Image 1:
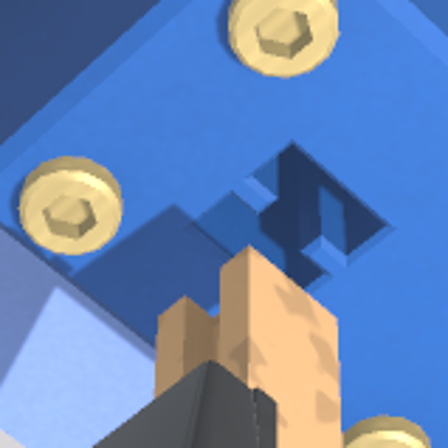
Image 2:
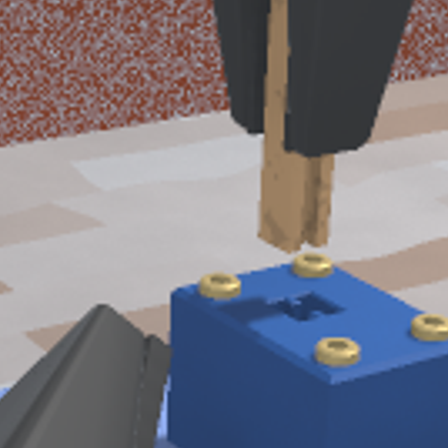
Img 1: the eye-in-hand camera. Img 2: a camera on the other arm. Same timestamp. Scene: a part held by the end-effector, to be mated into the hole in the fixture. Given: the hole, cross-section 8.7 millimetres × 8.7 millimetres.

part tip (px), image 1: x=247, y=317
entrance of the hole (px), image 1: x=289, y=229
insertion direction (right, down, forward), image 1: [0.07, -0.69, 0.72]
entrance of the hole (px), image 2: x=305, y=305
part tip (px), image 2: x=292, y=241
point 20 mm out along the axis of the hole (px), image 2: x=313, y=179
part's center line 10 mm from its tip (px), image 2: x=296, y=177
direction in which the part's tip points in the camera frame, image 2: [-0.05, 0.83, 0.55]
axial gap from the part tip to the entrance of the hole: 9.9 mm
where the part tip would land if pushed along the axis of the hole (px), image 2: x=288, y=302
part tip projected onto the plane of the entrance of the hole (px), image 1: x=247, y=221

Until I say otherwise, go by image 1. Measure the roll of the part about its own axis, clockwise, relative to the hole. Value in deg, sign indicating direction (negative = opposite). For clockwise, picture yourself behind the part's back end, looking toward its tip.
0

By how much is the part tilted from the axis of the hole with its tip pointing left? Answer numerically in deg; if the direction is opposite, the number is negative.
0

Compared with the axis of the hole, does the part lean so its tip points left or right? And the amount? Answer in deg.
0 deg

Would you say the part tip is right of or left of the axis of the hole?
left

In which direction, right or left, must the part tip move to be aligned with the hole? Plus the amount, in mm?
right, 2.6 mm

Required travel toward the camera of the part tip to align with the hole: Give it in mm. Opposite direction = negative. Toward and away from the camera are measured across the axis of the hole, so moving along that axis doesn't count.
-0.7

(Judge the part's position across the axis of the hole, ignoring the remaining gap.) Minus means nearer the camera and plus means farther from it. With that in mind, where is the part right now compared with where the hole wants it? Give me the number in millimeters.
-0.7 mm

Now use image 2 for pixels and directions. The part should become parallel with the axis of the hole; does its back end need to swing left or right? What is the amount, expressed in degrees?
0 deg
